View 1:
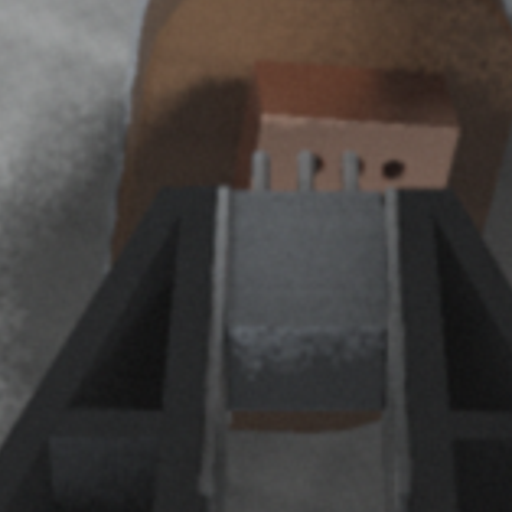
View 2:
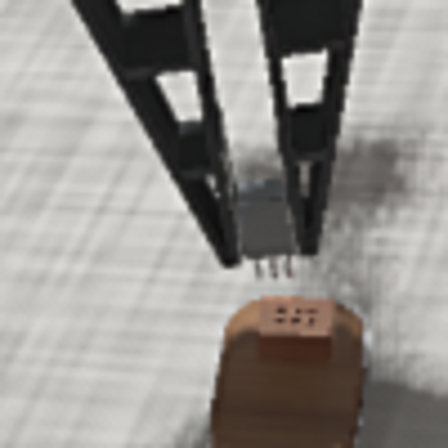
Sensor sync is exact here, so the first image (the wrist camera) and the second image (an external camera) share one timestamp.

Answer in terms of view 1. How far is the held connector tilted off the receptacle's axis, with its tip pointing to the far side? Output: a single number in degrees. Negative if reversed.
2
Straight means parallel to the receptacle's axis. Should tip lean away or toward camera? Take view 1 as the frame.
toward
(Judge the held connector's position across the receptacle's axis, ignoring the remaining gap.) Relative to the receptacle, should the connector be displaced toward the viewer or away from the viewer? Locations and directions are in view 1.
Away from the viewer
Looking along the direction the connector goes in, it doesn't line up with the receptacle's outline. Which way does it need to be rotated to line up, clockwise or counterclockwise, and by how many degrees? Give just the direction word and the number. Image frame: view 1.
clockwise 9
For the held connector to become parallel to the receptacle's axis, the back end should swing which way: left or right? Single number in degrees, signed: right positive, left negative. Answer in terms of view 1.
6
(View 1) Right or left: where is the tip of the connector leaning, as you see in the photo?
right
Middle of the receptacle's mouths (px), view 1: (348,185)
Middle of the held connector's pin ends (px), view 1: (305,175)
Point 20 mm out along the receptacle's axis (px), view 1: (380,339)
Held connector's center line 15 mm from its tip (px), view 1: (306,293)
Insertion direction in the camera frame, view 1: [-0.11, -0.63, 0.77]
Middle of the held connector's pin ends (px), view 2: (274,272)
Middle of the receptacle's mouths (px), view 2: (295,315)
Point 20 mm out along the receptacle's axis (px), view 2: (293,245)
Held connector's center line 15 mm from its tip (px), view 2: (265,220)
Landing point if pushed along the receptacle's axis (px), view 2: (274,297)
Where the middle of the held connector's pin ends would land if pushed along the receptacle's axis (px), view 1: (296,123)
